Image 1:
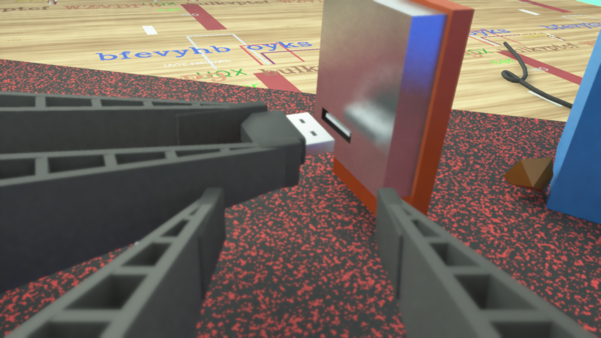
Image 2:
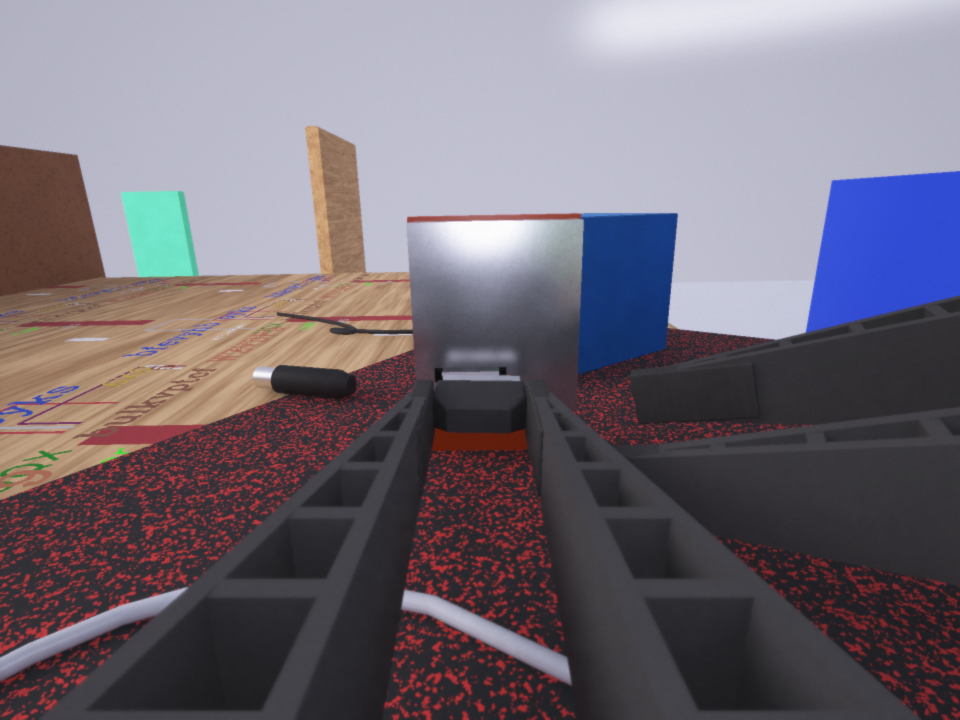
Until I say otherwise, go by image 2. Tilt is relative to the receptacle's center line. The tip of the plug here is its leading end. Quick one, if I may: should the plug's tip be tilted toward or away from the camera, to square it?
Away
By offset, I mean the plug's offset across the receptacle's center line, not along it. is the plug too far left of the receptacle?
no
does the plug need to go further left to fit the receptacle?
yes
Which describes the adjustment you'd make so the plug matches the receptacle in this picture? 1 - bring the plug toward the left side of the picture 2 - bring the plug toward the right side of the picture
1
